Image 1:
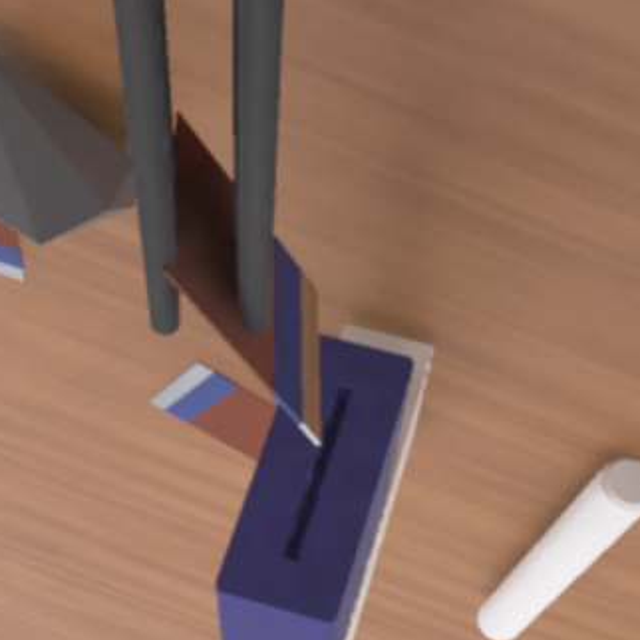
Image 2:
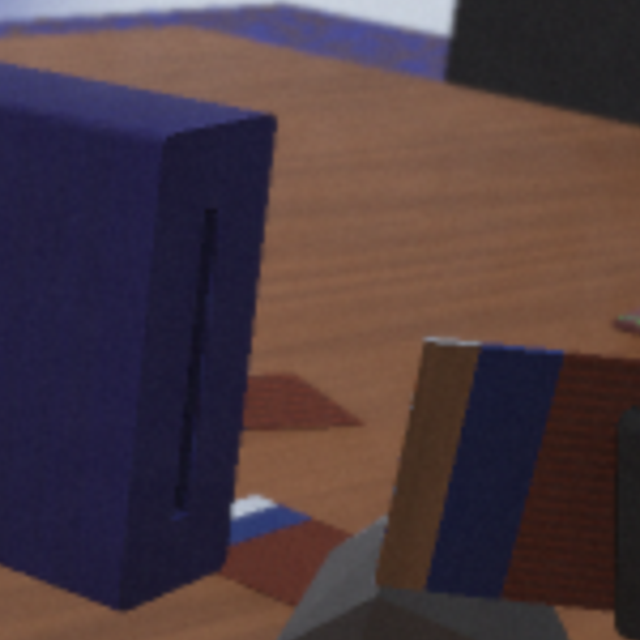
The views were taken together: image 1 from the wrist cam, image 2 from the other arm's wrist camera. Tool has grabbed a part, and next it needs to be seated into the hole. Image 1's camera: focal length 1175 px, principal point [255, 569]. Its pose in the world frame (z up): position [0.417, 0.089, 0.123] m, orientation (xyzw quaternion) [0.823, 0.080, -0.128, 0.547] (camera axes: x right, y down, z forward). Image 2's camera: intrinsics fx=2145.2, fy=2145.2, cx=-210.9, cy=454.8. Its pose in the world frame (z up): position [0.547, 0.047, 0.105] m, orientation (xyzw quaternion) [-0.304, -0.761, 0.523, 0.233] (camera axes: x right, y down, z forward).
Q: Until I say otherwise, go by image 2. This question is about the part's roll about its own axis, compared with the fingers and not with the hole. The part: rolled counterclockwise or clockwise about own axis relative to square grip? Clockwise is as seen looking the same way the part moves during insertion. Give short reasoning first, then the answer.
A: Across its leading end, its midline runs from [375, 578] to [423, 344]
Square in the fingers, that would run from [375, 571] to [423, 351]
So it's rolled about 4° clockwise
So: Clockwise

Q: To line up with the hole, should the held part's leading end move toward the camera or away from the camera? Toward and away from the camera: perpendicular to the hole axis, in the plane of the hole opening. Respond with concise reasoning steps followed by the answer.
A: Image 2: leading end at [398, 467], hole at [197, 366]
Image 1: leading end at [317, 363], hole at [318, 469]
Let g be the gap along the axis, d the offset away from image 2's camera, and s the offset downward in image 2
s ≈ 3.1 mm
In image 2 it looks 17.2 mm out along the axis: 0.85 g + 0.52 d - 0.01 s = 17.2
In image 1 it looks -1.3 mm across the axis (right is positive): -0.84 d + 0.54 s = -1.3
Solving: g = 18.1 mm, d = 3.5 mm
So: Toward

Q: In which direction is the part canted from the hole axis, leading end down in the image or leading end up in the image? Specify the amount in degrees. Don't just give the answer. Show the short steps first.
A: Leading end at [398, 467]
10 mm back along its center line: [530, 481]
If it were straight, that would be at [516, 502]
The difference has a component of 24.4 px up in the image
At about 13.11 px/mm, that's 24.4 / 13.11 = 1.9 mm
Its tail end leans asin(1.9 / 10) = 11° that way, so its leading end points down in the image
So: 11° down

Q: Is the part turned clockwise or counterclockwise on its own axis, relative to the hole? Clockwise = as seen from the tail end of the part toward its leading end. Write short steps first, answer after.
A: Across its leading end, its midline runs from [375, 578] to [423, 344]
Matched to the hole, that would run from [376, 606] to [421, 320]
So it's rolled about 20° counterclockwise
So: Counterclockwise

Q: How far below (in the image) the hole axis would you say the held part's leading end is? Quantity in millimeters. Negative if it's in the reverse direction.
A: 3.1

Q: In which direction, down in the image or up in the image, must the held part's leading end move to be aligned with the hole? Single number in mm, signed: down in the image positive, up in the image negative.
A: -3.1

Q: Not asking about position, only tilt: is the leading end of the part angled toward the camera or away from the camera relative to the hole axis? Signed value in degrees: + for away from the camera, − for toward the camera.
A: -32

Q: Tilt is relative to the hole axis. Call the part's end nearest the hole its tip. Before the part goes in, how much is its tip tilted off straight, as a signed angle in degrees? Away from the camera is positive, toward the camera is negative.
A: -32°
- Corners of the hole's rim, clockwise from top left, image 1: [339, 384], [352, 387], [296, 559], [282, 555]
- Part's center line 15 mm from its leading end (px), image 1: [249, 280]
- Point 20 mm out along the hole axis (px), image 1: [325, 388]
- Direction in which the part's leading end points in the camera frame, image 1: [0.53, 0.48, 0.69]
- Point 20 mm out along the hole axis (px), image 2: [414, 429]
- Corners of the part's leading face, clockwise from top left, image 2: [423, 342], [423, 346], [375, 580], [374, 576]
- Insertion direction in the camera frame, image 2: [-0.71, -0.27, 0.66]
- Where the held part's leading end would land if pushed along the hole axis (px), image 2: [206, 408]
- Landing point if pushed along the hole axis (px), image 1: [311, 438]
